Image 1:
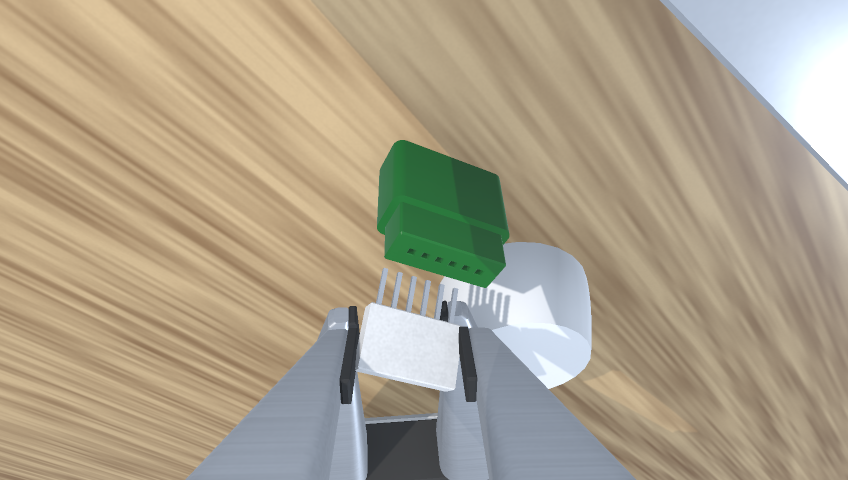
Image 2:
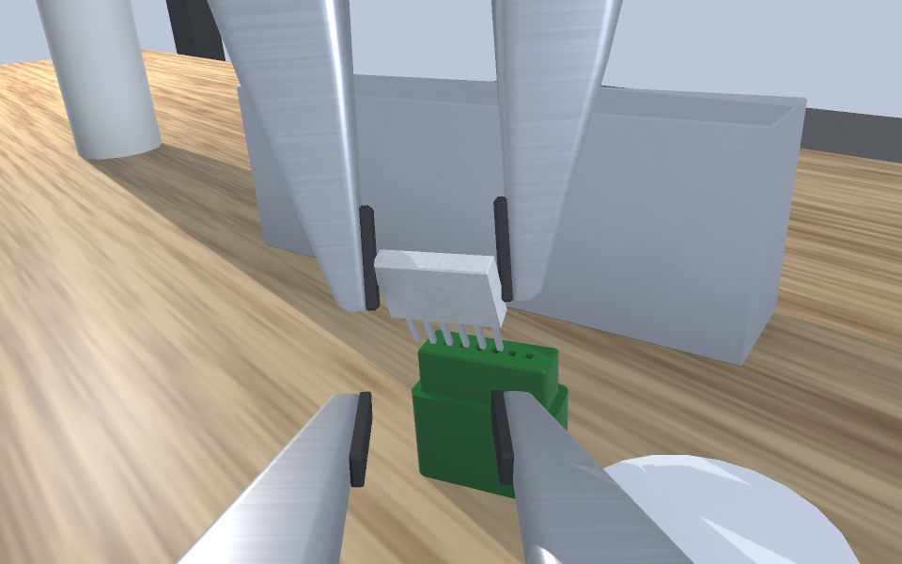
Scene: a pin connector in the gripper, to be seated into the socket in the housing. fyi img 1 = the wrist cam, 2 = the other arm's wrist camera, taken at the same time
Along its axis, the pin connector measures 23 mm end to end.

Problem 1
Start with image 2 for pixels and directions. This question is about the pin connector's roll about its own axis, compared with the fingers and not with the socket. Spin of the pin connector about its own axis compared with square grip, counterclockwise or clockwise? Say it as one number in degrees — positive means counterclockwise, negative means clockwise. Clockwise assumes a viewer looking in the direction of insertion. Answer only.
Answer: -21
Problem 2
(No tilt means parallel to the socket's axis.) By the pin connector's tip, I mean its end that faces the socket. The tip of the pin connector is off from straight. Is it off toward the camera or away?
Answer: away
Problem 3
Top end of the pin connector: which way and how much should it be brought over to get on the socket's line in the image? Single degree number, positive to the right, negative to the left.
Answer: 9°
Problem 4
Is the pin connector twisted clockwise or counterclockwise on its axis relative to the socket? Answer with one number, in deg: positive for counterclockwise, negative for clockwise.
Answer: 3
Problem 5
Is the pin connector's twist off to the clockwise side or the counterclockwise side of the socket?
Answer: counterclockwise
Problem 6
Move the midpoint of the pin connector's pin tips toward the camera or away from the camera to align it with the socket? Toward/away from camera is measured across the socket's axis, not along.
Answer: Away
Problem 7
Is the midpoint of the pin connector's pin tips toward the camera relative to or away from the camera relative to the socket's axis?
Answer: Toward
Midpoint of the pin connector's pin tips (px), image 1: [421, 279]
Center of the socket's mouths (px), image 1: [446, 262]
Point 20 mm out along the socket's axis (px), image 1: [450, 335]
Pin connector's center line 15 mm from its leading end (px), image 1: [410, 342]
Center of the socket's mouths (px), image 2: [487, 349]
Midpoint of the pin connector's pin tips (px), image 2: [458, 344]
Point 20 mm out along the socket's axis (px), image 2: [483, 258]
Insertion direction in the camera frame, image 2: [0.06, 0.91, 0.42]
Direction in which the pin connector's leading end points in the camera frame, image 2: [0.22, 0.69, 0.69]
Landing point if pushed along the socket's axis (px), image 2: [459, 356]
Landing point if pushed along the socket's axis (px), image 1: [420, 269]
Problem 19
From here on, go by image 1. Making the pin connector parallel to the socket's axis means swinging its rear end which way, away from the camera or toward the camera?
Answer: Toward
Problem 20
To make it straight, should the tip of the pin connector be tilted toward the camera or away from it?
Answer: The tip should be tilted 19° away from the camera.
